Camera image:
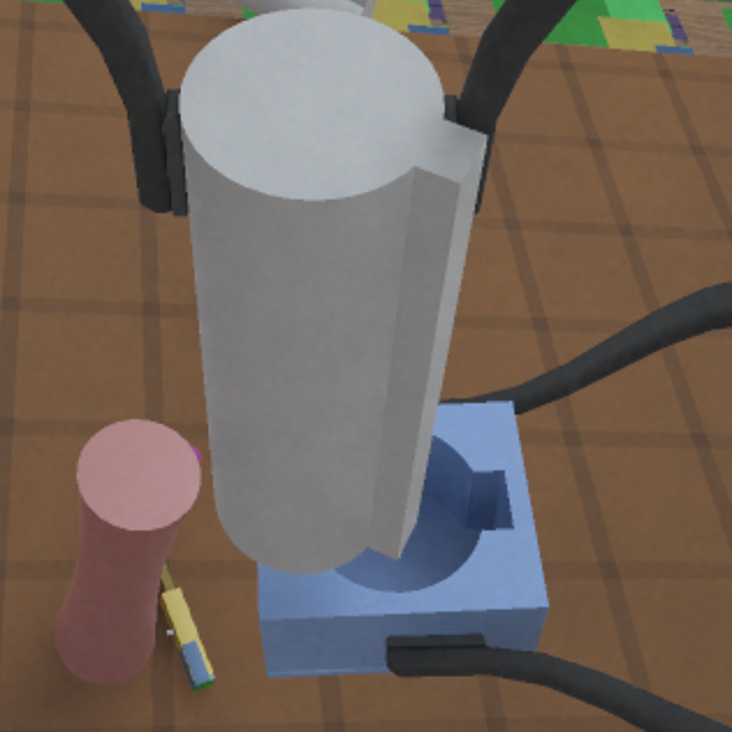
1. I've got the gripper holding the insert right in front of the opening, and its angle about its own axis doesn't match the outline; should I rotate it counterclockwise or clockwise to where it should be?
Rotate it 30° counterclockwise.
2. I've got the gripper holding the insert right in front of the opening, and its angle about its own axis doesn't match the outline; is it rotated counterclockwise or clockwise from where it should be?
It's rotated 30° clockwise from where it should be.
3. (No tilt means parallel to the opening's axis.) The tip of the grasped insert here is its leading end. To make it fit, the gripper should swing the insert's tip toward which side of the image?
Right
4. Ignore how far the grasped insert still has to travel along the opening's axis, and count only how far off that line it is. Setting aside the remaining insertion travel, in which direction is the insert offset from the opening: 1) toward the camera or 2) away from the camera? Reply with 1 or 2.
1
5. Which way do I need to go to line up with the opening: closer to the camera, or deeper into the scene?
Deeper into the scene.
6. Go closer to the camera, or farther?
Farther.
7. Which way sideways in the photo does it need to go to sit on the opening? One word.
right
